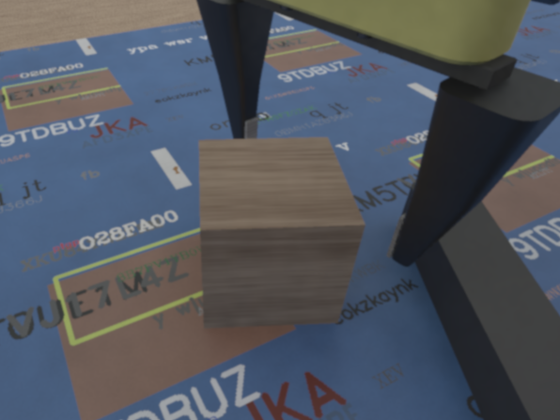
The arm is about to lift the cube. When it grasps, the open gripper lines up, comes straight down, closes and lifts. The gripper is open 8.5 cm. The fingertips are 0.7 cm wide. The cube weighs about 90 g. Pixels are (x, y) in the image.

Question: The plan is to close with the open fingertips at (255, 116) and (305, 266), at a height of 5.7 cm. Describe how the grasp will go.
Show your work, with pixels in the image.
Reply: Way in: clear.
Between the pads: nothing. They close 0.4 cm short of it.
Answer: The fingers miss it, and close on air.
